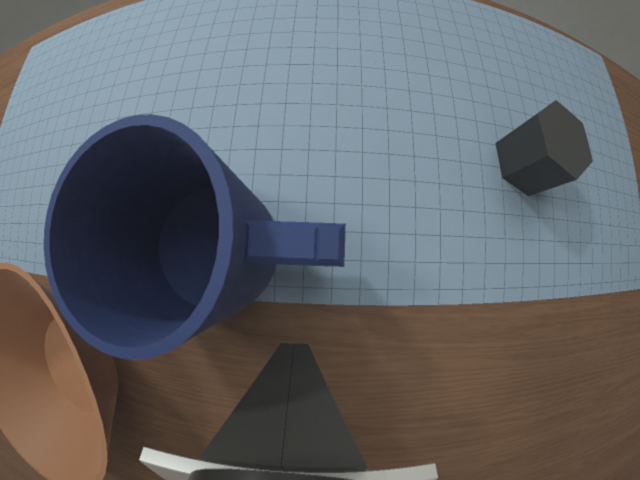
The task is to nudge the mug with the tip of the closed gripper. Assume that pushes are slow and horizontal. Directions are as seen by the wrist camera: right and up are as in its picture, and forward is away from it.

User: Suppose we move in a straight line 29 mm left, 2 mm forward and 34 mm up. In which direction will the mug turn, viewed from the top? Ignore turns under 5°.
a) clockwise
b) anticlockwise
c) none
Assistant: c
